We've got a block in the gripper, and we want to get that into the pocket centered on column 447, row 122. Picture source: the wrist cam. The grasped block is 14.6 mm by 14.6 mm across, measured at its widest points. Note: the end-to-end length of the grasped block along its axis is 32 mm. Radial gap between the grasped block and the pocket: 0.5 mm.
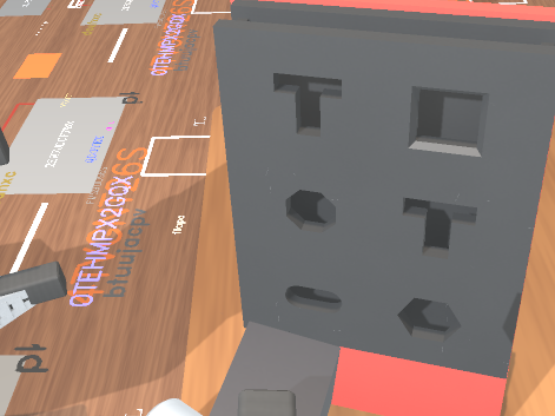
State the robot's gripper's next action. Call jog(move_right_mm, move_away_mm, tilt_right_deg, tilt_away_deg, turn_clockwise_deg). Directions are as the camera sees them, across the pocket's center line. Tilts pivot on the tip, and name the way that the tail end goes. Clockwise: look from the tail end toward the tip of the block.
jog(16.0, 5.4, 0, -4, -7)
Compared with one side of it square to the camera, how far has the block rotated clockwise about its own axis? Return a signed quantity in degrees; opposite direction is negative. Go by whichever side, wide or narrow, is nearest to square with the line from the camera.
-8
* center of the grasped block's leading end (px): [292, 360]
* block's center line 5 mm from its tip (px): [282, 386]
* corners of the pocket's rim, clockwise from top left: [417, 91], [482, 98], [476, 151], [414, 144]
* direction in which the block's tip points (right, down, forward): [0.31, -0.61, 0.73]
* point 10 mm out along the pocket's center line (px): [442, 143]
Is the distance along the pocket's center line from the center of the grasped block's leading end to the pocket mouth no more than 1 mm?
no
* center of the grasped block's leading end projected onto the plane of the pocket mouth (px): [389, 87]
